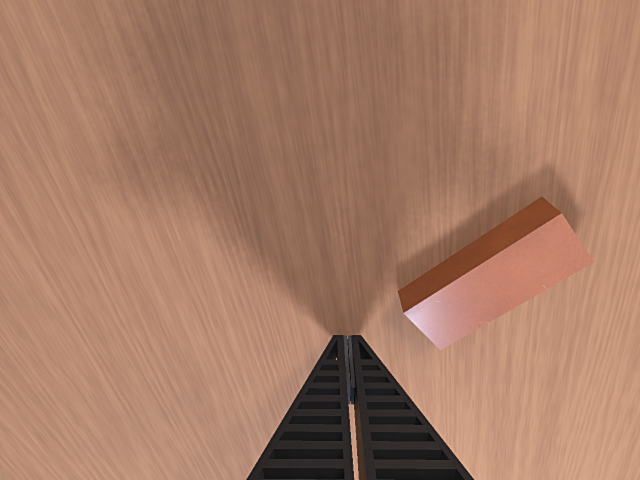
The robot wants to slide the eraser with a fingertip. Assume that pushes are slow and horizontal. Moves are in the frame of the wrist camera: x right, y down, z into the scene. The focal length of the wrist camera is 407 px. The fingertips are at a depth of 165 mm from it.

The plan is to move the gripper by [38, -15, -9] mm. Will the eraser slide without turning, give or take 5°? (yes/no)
no
